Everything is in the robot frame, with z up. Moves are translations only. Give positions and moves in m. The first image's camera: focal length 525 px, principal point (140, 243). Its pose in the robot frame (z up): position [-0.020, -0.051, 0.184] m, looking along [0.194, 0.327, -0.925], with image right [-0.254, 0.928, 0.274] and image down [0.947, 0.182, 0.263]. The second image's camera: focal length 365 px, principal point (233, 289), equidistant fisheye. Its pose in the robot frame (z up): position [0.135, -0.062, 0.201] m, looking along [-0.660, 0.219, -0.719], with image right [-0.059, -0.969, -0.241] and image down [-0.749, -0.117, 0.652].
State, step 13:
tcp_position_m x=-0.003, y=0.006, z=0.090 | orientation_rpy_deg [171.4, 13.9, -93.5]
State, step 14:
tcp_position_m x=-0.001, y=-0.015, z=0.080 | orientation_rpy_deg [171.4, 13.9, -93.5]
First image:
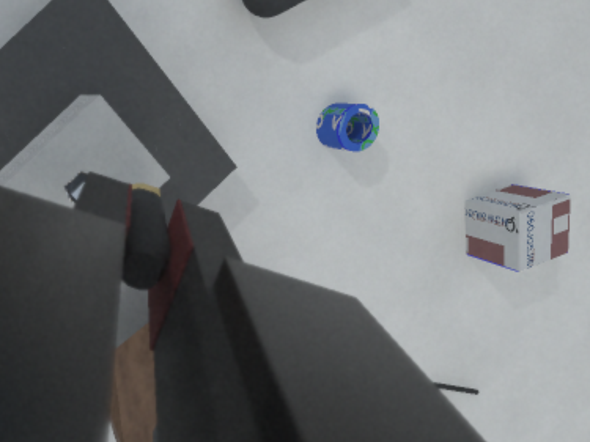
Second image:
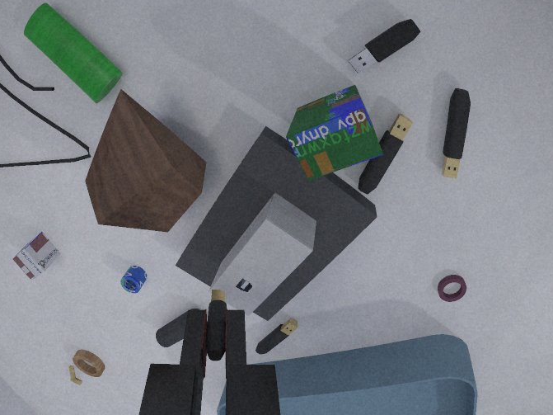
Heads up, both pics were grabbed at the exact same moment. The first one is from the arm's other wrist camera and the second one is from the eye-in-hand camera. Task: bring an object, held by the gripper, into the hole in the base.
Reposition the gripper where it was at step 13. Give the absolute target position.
x=-0.003, y=0.006, z=0.090
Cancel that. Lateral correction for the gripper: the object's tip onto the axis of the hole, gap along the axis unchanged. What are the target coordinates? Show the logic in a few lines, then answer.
Now at x=-0.001, y=-0.015, z=0.080
Move by x=0.002, y=-0.014, z=0.000
x: -0.001 + 0.002 = 0.001
y: -0.015 - 0.014 = -0.029
z: 0.080 + 0.000 = 0.080
Answer: x=0.001, y=-0.029, z=0.080
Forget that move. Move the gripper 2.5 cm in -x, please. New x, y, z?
x=-0.026, y=-0.015, z=0.080
